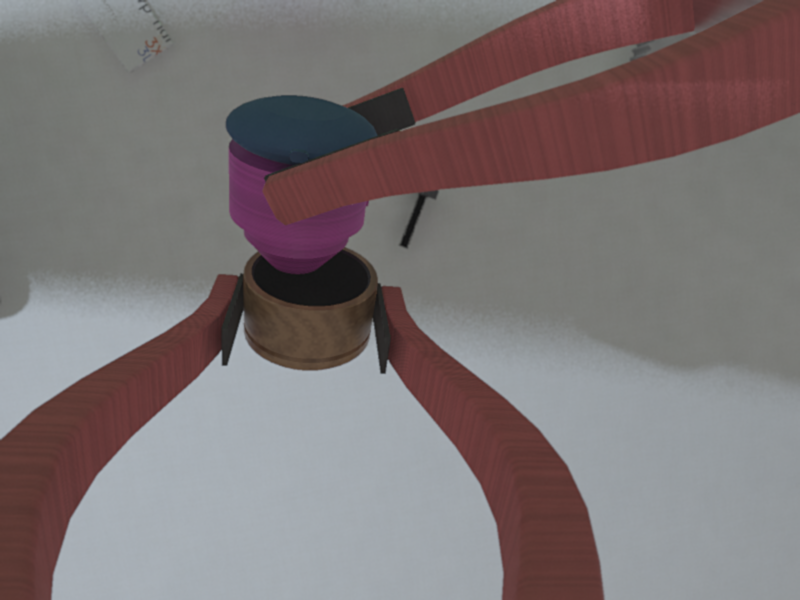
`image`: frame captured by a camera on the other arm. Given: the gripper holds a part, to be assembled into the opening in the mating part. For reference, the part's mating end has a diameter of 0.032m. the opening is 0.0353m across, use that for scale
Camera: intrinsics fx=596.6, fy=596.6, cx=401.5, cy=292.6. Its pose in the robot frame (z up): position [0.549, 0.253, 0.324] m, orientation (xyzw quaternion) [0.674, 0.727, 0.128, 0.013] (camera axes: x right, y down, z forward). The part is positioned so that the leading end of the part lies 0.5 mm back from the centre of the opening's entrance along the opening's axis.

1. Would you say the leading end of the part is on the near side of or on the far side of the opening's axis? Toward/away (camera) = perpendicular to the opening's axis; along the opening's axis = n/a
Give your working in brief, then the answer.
Leading end at (295, 260), opening at (312, 272)
Gap along the axis ≈ 0.5 mm
Pushed straight in, it lands at (295, 262)
Its miss has a component of 8.7 px to the far side
Scale that way ≈ 1.68 px/mm
Offset = 8.7 / 1.68 = 5.2 mm
Final answer: Far side
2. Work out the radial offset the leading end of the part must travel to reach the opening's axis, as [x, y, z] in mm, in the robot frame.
[2.0, 5.3, 4.8]
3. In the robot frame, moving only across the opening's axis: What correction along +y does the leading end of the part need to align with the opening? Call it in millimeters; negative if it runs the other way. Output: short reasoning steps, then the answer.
Move right ≈ 5.4 mm, along [0.00, 1.00, 0.00]
Move to the far side ≈ -5.1 mm, along [-0.38, 0.00, -0.92]
y: 5.4 × 1.0 + -5.1 × 0.0 = 5.4 mm
Final answer: 5.4
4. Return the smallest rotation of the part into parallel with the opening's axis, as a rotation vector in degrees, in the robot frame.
[0, 2, 0]
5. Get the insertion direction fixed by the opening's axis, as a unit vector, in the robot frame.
[0.92, 0.00, -0.38]
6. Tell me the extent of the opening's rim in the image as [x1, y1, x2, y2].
[253, 243, 368, 305]
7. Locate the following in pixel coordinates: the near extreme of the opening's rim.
(310, 304)
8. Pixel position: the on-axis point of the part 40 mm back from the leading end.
(302, 137)
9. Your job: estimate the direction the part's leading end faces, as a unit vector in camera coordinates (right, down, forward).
[-0.14, 0.84, 0.52]
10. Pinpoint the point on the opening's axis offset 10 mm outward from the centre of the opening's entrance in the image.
(314, 244)
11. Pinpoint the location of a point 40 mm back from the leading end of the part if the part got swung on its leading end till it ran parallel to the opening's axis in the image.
(301, 138)
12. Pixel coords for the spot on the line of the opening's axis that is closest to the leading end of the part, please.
(312, 270)
